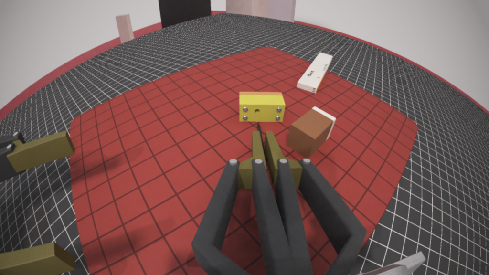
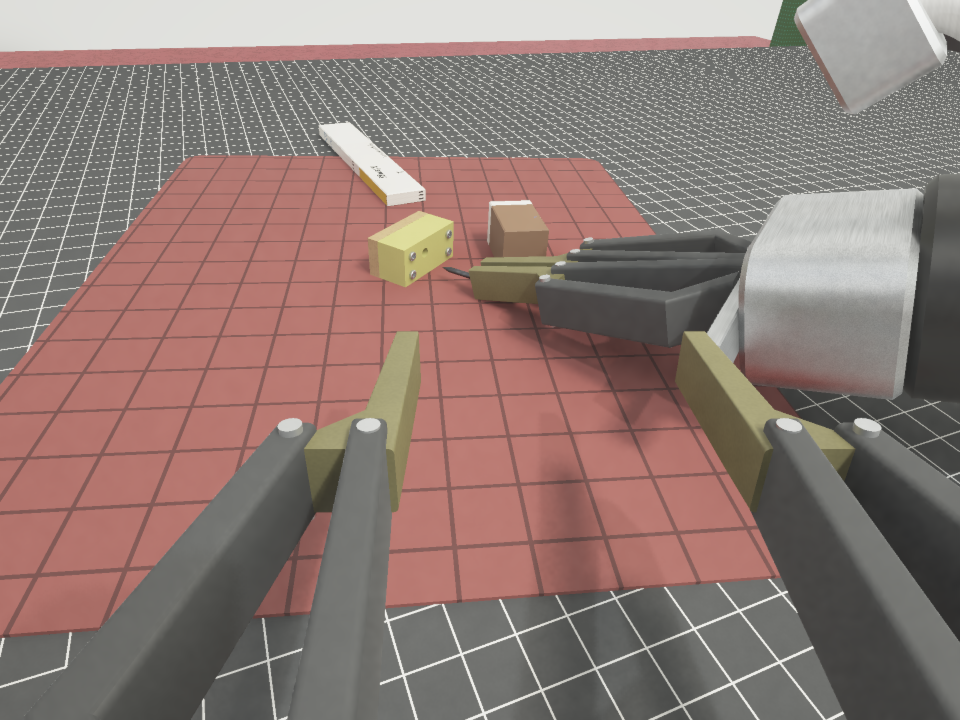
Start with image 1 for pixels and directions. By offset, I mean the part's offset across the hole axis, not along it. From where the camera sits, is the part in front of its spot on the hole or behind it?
behind
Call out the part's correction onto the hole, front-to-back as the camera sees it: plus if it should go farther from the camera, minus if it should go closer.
-4.9 mm
